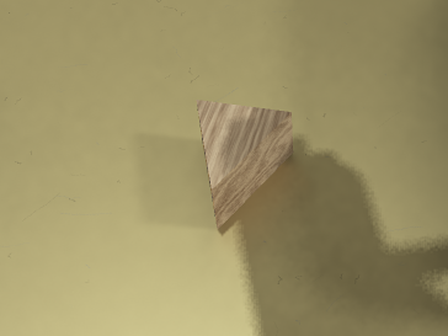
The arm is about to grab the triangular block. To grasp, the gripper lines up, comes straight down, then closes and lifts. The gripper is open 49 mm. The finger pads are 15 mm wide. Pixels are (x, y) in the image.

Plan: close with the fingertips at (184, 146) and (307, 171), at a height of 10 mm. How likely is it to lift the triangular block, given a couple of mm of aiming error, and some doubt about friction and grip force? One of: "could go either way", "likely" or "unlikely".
likely
